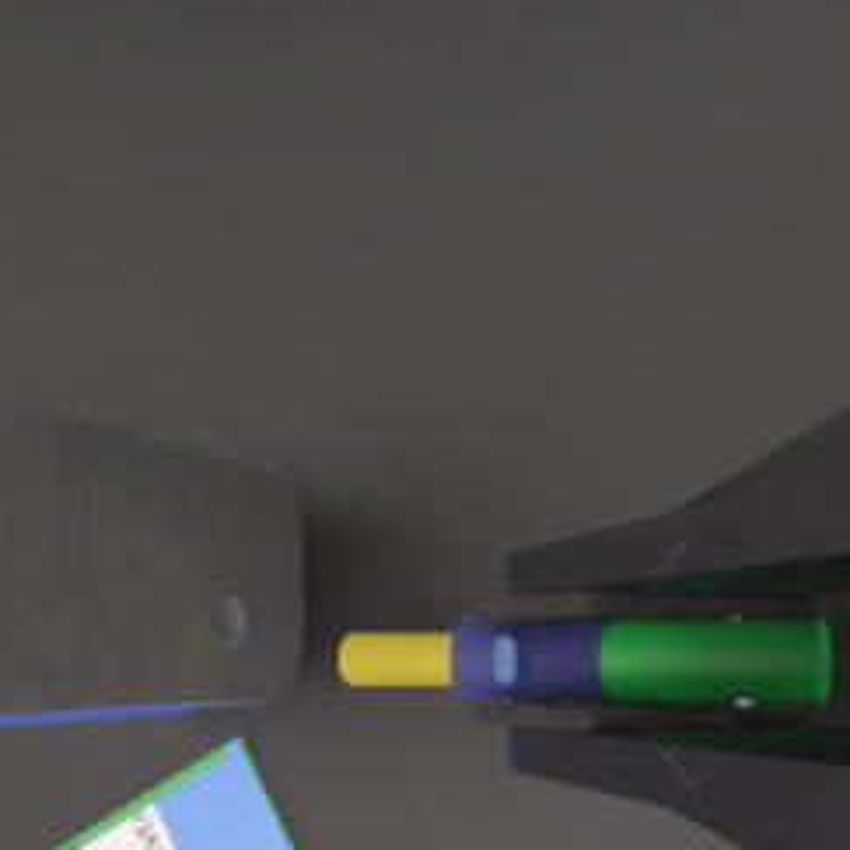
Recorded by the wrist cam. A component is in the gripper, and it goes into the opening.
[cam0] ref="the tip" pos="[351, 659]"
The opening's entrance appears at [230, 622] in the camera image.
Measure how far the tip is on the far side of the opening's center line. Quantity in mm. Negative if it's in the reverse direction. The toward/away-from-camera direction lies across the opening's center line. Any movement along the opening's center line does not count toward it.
4.6
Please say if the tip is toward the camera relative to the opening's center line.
no
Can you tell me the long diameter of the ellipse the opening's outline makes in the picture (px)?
54 px
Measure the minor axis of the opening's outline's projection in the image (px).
32 px
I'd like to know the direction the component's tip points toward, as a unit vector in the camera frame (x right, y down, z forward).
[-0.95, -0.01, 0.32]
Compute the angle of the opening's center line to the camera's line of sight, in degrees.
55.8 deg
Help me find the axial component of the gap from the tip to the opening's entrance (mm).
10.5 mm
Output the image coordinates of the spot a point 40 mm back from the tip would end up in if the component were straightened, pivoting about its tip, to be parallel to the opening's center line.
[759, 656]
